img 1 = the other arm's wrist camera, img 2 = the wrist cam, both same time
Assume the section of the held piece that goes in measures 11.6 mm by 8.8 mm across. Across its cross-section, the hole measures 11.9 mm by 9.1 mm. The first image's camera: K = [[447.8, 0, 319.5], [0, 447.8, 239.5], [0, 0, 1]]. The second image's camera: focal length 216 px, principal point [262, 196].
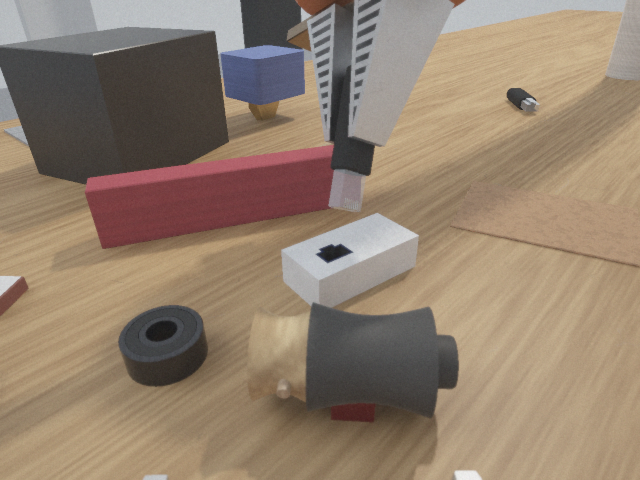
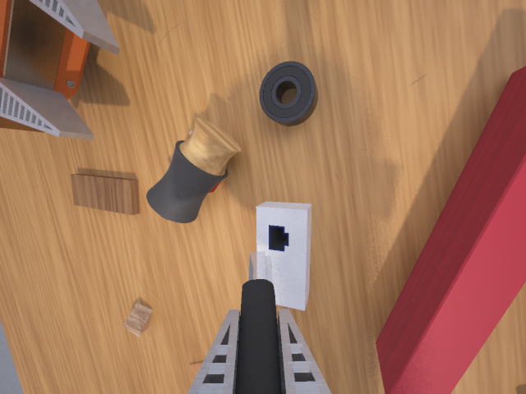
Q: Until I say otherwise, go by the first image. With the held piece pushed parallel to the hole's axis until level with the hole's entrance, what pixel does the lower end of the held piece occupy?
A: [343, 252]
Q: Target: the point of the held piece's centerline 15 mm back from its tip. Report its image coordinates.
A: [350, 172]
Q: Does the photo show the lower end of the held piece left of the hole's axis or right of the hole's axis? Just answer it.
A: right
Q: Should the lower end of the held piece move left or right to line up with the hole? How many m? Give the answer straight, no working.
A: 0.0040 m left
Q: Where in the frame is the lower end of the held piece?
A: [344, 209]
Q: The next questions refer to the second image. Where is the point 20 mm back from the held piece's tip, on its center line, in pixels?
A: [259, 303]
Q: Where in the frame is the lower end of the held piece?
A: [258, 259]
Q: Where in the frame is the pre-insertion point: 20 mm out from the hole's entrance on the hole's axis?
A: [264, 252]
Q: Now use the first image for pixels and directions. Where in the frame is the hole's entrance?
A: [334, 253]
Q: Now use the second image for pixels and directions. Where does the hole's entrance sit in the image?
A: [276, 238]
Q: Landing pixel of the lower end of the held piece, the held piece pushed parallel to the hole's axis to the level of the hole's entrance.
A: [272, 243]
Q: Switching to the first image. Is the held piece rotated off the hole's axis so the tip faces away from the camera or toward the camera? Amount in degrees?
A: 32 deg toward
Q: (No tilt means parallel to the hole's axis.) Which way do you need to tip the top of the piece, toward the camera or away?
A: toward
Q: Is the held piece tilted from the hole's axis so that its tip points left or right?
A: left
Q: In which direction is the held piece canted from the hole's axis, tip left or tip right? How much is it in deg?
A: 8 deg left
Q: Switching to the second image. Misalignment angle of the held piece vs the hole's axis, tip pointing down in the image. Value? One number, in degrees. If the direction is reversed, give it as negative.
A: -26
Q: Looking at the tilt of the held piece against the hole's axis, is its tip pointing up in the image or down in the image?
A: up
